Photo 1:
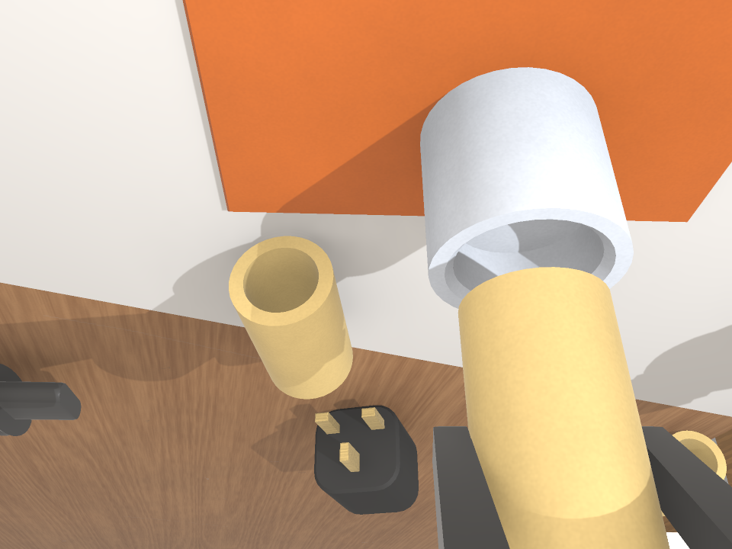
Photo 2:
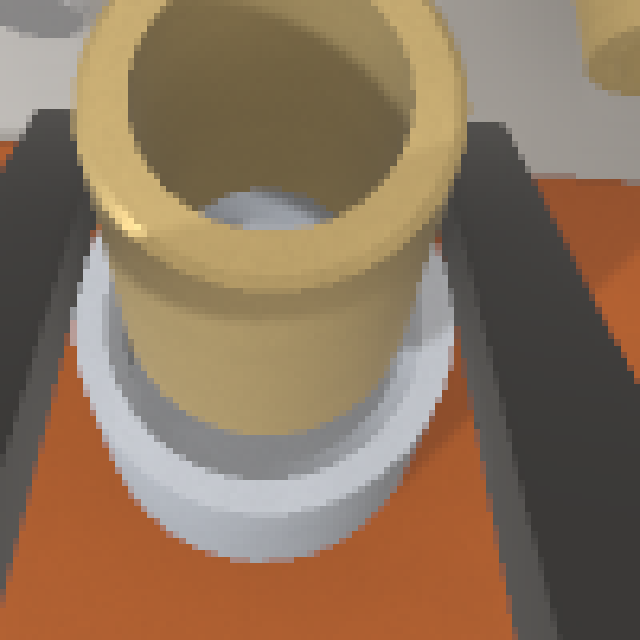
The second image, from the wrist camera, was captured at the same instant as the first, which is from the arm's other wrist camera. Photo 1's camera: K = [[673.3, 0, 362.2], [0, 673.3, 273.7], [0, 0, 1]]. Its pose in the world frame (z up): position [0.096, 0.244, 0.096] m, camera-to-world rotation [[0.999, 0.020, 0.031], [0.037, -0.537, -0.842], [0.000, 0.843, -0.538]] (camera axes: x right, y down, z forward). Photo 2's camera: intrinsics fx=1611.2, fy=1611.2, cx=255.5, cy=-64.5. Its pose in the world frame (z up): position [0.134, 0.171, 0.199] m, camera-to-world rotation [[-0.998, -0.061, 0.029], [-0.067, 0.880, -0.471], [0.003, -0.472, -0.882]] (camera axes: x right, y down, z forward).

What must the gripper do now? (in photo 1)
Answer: It's lined up and straight, so slide it straight in.

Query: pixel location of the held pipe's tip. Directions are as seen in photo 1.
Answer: (533, 307)

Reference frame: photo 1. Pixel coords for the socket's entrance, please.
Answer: (528, 269)

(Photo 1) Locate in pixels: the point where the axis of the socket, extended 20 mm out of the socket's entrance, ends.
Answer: (541, 353)

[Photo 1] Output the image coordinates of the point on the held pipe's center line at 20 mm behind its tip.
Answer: (547, 397)

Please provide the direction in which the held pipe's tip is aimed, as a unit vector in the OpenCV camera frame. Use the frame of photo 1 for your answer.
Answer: [0.00, -0.84, 0.54]

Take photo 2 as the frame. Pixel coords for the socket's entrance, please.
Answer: (263, 314)

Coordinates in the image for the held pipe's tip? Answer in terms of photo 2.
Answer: (265, 288)

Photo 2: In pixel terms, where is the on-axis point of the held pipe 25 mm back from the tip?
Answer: (267, 214)

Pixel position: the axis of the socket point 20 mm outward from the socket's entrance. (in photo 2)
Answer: (265, 263)

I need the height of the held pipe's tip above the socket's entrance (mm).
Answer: 9.2

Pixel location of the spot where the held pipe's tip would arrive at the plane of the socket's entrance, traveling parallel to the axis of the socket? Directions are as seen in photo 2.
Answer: (265, 310)

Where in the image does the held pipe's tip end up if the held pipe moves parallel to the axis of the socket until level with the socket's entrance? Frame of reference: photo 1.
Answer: (527, 271)
